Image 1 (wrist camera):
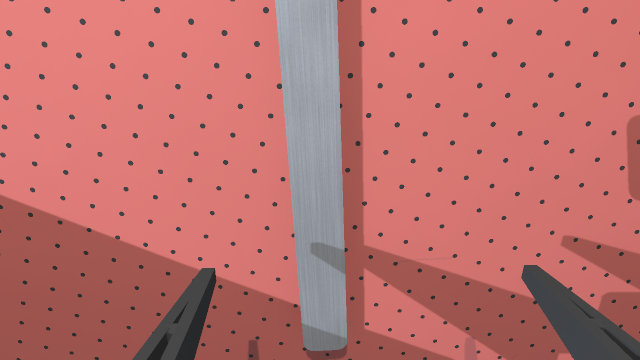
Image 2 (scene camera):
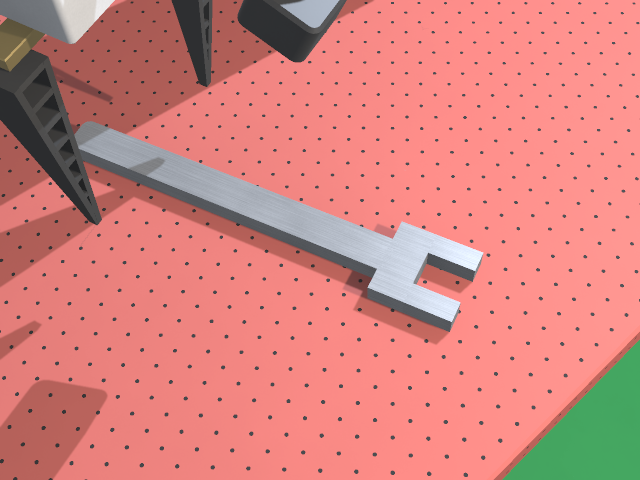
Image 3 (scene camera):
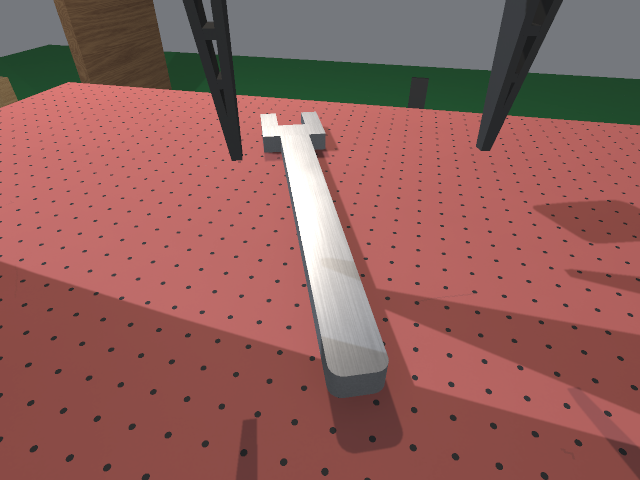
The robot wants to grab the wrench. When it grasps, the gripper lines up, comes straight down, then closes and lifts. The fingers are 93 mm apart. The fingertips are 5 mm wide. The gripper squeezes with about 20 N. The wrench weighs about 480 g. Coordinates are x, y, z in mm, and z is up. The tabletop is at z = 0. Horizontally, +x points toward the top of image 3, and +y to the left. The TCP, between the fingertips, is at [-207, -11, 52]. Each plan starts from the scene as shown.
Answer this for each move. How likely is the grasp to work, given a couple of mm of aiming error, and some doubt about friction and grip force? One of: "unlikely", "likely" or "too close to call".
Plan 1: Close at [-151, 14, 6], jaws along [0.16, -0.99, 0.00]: likely
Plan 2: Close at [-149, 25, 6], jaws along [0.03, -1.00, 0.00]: likely
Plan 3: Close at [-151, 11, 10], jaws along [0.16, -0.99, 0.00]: too close to call
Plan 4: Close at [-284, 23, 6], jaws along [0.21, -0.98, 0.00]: unlikely
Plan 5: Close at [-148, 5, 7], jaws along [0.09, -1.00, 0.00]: likely
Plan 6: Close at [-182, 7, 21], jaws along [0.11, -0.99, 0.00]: unlikely
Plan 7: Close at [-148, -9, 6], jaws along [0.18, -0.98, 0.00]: likely
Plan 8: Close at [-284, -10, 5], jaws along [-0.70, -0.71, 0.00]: unlikely
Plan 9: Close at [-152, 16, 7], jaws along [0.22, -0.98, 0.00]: likely
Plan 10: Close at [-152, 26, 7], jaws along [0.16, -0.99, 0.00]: likely
